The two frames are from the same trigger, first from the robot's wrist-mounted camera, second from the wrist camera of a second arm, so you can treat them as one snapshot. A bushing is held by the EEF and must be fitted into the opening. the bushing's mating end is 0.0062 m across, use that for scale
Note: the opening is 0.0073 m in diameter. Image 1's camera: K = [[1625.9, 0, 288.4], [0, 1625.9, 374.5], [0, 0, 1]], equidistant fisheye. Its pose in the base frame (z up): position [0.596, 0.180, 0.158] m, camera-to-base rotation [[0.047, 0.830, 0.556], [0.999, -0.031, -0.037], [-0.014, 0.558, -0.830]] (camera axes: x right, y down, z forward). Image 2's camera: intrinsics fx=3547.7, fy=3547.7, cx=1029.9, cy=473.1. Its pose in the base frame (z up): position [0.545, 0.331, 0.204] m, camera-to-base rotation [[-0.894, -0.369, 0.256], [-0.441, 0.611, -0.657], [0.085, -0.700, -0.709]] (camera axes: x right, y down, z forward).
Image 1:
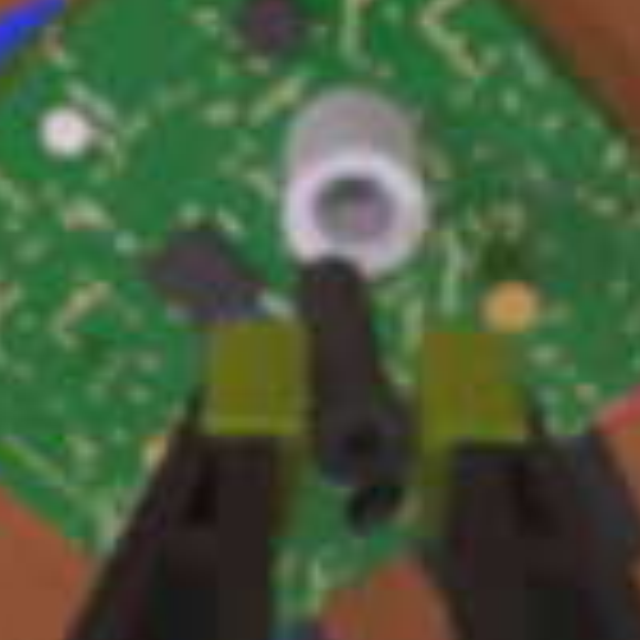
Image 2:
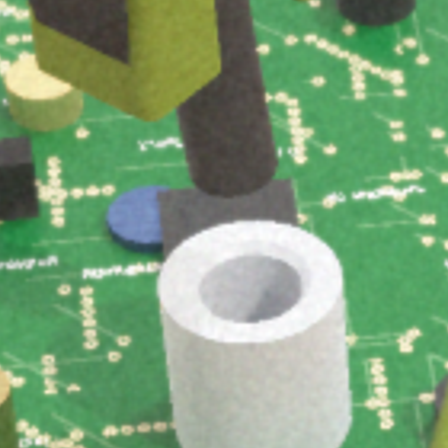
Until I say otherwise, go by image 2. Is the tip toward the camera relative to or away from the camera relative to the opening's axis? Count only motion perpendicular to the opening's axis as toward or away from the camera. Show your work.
Image 2: tip at (233, 166), opening at (250, 281)
Image 1: tip at (329, 284), opening at (355, 215)
Let g be the gap along the axis, d the offset away from image 2's camera, and s the offset to the right in image 2
s ≈ -0.4 mm
In image 2 it looks 8.1 mm out along the axis: 0.74 g + 0.67 d = 8.1
In image 1 it looks -2.5 mm across the axis (right is positive): -0.79 d - 0.61 s = -2.5
Solving: g = 7.8 mm, d = 3.5 mm
=> away
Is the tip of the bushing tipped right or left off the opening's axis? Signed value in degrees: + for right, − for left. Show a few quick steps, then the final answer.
Tip at (233, 166)
10 mm back along its center line: (213, 62)
If it were straight, that would be at (222, 54)
The difference has a component of 9.8 px left
At about 15.03 px/mm, that's 9.8 / 15.03 = 0.7 mm
Its rear end leans asin(0.7 / 10) = 4° that way, so its tip points right
=> +4
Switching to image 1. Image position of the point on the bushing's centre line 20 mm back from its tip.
(357, 418)
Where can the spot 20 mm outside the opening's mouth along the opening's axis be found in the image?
(360, 335)
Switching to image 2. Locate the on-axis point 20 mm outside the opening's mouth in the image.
(229, 61)
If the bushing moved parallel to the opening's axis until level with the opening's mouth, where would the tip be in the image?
(241, 249)
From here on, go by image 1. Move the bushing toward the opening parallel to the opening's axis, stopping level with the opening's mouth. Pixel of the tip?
(328, 240)
